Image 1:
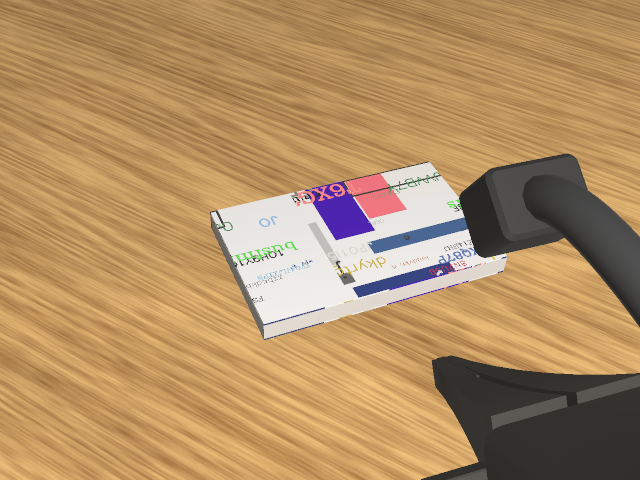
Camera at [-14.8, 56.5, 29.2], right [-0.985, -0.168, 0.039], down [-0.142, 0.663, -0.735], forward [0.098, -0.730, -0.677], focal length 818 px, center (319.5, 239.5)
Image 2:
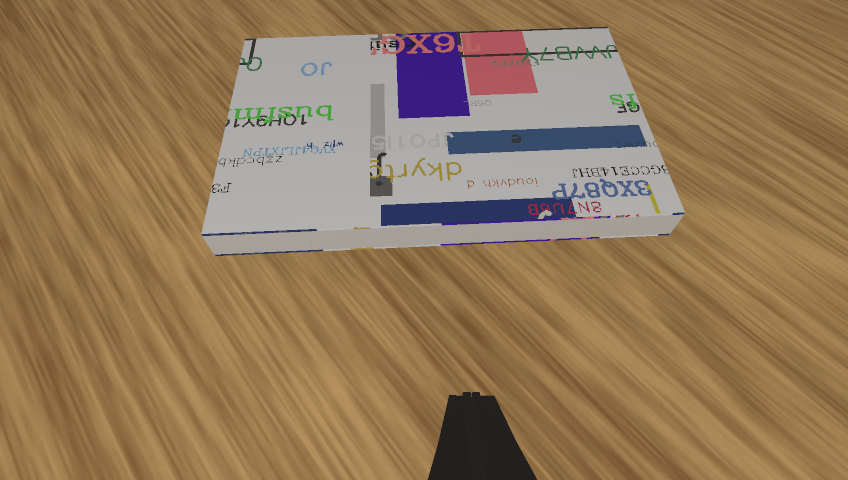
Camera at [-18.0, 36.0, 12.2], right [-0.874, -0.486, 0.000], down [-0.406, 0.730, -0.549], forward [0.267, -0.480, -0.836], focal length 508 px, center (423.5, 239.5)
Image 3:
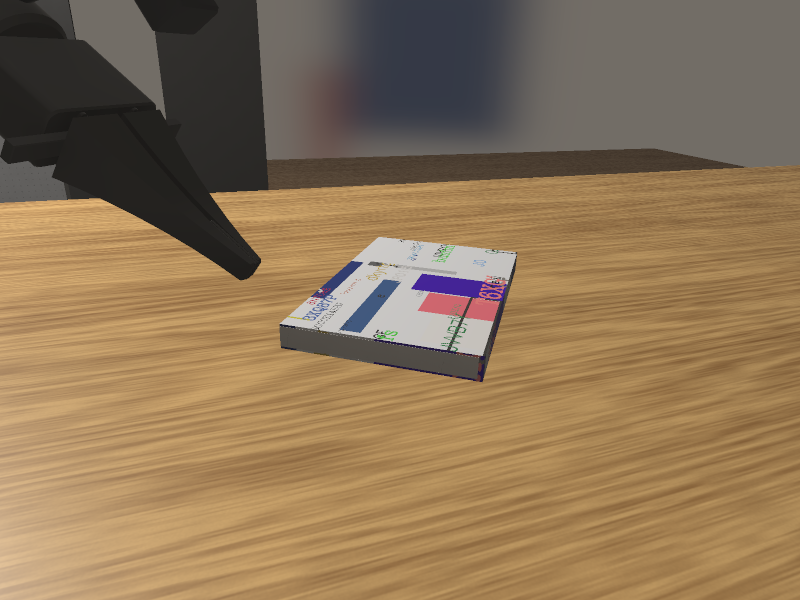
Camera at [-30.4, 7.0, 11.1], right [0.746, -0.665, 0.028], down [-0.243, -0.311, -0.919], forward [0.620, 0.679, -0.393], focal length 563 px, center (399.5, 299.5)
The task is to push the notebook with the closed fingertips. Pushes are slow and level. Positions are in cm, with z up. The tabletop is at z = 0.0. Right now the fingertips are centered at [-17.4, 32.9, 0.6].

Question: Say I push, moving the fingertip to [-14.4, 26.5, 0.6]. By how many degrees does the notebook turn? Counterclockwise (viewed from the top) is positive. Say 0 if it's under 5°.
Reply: 8

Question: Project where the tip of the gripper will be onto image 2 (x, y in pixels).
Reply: [474, 172]

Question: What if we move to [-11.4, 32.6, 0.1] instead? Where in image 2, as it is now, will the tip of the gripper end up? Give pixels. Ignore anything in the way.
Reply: [271, 295]
